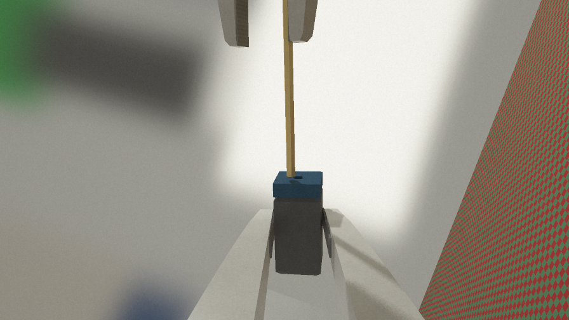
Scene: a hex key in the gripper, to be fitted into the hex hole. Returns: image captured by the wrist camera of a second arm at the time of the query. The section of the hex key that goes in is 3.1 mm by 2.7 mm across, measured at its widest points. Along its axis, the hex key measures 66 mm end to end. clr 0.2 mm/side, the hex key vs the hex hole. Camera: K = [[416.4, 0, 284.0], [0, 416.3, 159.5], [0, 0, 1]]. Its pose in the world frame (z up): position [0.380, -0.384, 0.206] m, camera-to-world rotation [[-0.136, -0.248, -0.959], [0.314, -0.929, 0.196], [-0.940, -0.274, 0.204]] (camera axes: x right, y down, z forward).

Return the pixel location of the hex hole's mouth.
(298, 177)

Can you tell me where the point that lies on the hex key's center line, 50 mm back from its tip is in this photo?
(287, 19)

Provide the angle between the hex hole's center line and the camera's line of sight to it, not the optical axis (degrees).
73°

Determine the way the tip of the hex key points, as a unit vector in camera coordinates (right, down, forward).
[0.02, 0.97, 0.25]

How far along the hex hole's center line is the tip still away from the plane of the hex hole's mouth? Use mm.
1.2 mm

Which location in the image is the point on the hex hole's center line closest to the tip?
(298, 174)

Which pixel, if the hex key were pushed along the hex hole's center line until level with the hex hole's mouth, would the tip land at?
(291, 179)

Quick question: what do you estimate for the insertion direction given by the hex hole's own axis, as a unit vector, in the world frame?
[-0.48, -0.84, -0.24]

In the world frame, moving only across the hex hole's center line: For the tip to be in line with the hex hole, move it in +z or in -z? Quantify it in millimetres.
-z, 1.8 mm

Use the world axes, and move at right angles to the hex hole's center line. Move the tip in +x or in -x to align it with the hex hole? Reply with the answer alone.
-x

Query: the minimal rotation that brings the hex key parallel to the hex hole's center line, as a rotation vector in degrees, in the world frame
[0, 0, 0]

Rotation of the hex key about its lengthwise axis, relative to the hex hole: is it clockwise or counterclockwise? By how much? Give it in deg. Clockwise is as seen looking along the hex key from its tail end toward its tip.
Unclear from this view: somewhere between 37° clockwise and 13° counterclockwise. I'd look again from closer, or from another side.

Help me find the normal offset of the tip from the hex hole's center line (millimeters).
3.8 mm
